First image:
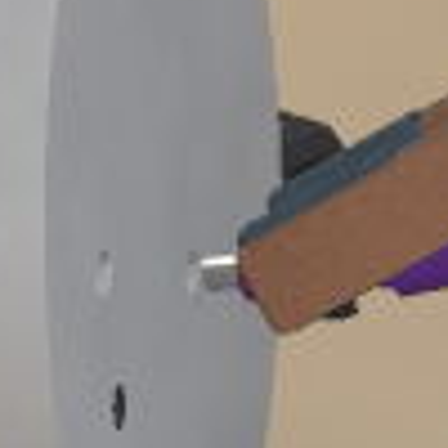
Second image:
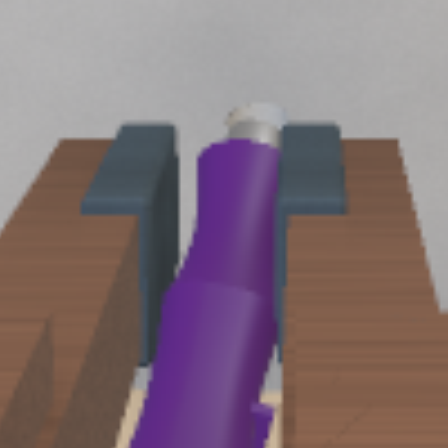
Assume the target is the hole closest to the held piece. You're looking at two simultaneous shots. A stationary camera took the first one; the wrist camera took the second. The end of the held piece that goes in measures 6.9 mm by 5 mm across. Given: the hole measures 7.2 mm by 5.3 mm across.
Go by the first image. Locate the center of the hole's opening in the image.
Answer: (192, 273)
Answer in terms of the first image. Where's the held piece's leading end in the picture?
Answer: (210, 273)
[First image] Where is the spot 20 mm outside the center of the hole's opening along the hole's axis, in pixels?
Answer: (326, 268)
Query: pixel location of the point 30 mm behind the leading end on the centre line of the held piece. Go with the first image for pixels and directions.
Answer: (404, 256)
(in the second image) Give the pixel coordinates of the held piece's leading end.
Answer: (257, 136)
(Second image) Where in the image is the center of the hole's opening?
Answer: (258, 121)
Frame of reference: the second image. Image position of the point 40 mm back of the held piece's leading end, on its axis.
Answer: (200, 407)
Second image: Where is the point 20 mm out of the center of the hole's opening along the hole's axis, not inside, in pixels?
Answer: (254, 248)
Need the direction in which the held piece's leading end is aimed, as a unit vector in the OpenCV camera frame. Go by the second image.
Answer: [0.12, -0.53, 0.84]
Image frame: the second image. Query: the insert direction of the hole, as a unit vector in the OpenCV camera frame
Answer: [0.01, -0.60, 0.80]
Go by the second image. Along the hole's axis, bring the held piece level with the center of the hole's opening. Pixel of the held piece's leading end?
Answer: (257, 121)
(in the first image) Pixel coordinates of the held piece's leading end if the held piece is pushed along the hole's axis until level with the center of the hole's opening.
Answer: (192, 273)
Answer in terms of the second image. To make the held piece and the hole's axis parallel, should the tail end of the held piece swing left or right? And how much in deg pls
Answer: right, 6°
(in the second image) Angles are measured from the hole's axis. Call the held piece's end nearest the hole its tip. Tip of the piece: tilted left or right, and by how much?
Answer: Right by 6°
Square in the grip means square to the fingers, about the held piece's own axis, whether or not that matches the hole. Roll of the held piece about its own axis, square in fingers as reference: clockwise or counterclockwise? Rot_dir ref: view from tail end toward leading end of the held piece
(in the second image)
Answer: clockwise
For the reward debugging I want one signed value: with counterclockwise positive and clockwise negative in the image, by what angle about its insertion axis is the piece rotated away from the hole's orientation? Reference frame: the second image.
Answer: -18°
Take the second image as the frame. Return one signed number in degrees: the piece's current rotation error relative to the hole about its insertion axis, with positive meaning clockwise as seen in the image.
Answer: 18
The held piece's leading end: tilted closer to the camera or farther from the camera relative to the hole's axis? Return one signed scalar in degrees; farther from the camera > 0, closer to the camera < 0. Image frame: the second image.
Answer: +4
